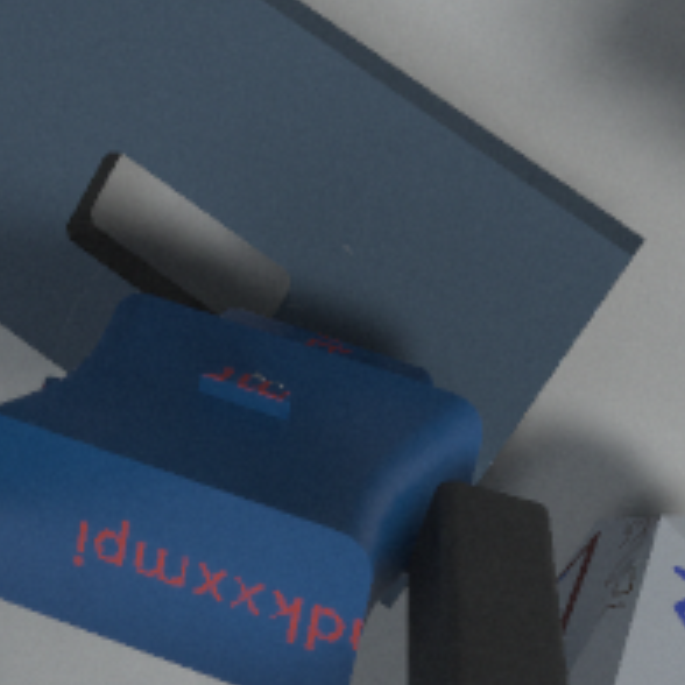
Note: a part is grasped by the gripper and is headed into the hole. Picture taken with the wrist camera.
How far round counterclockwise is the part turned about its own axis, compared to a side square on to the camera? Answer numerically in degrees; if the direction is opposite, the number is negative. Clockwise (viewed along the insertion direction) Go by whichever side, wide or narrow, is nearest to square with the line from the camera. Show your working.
Across its tip, its midline runs from (224, 352) to (422, 417)
Square to the camera, that would run from (246, 308) to (398, 461)
So it's rolled about 30° counterclockwise
Final answer: 30
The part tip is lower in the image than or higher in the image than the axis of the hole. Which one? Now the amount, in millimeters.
7.8 mm lower
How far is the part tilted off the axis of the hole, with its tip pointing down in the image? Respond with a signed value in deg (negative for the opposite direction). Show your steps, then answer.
Tip at (322, 384)
30 mm back along its center line: (152, 556)
If it were straight, that would be at (149, 553)
The difference has a component of 2.6 px down in the image
At about 14.79 px/mm, that's 2.6 / 14.79 = 0.2 mm
Its tail end leans asin(0.2 / 30) = 0° that way
Final answer: 0
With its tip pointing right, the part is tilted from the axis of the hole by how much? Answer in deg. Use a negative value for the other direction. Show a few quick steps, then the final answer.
Tip at (322, 384)
30 mm back along its center line: (152, 556)
If it were straight, that would be at (149, 553)
The difference has a component of 2.1 px right
At about 14.93 px/mm, that's 2.1 / 14.93 = 0.1 mm
Its tail end leans asin(0.1 / 30) = 0° that way
Final answer: 0
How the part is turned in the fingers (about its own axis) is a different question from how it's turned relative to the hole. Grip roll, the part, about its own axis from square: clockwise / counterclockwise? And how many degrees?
7° counterclockwise
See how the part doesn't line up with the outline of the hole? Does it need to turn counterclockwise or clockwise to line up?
clockwise
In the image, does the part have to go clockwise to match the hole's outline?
Yes.
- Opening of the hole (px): (176, 255)
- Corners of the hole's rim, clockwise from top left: (110, 144), (296, 277), (242, 365), (61, 234)
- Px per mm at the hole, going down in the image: 12.5
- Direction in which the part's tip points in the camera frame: [0.33, -0.27, 0.90]
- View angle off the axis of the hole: 30°
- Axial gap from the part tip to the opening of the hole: 2.8 mm
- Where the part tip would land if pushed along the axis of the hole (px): (335, 372)
